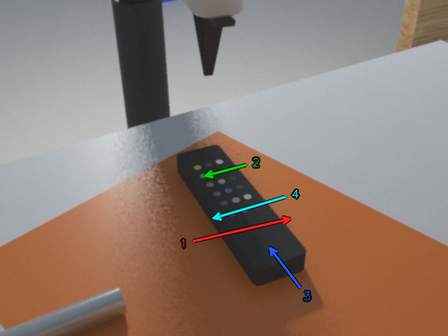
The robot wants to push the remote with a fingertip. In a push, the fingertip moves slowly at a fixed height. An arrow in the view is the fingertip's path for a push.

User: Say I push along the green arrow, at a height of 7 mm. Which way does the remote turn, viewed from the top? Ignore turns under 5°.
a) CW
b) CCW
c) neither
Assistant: b
